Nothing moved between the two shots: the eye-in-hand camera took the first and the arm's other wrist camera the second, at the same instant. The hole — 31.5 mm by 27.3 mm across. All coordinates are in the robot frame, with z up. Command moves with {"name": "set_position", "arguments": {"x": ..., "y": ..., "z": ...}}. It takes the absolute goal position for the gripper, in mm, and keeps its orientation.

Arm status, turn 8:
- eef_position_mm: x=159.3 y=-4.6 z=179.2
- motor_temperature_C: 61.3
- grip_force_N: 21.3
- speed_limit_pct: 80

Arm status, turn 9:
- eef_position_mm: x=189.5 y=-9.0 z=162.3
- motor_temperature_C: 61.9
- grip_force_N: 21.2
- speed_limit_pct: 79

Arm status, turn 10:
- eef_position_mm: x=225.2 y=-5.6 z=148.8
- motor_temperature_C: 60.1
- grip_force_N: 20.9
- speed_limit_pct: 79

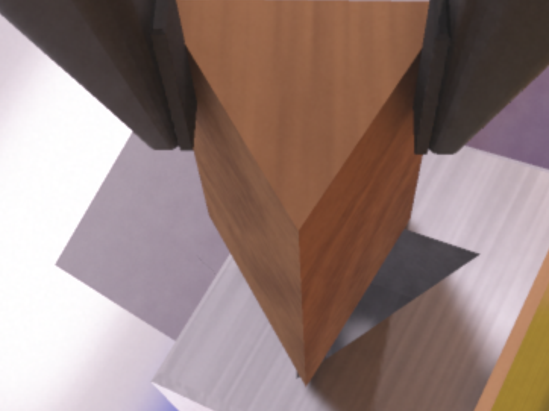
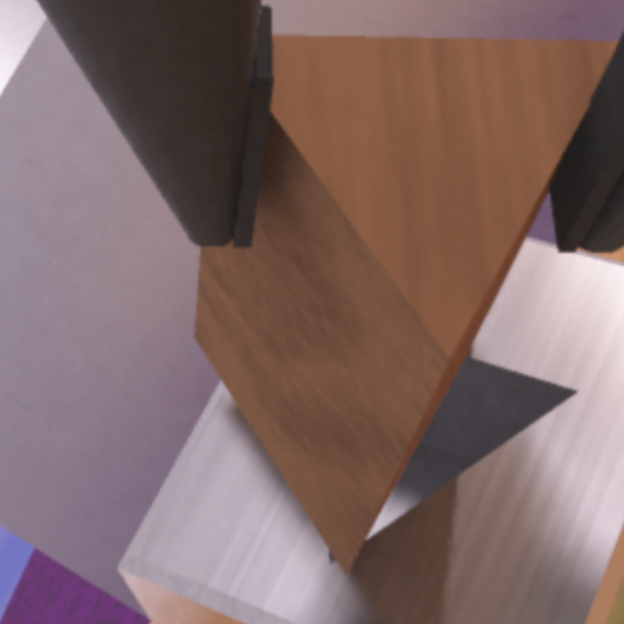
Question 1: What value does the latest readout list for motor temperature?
60.1 C
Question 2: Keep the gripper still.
{"name": "set_position", "arguments": {"x": 225.2, "y": -5.6, "z": 148.8}}
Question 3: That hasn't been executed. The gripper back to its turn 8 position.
{"name": "set_position", "arguments": {"x": 159.3, "y": -4.6, "z": 179.2}}
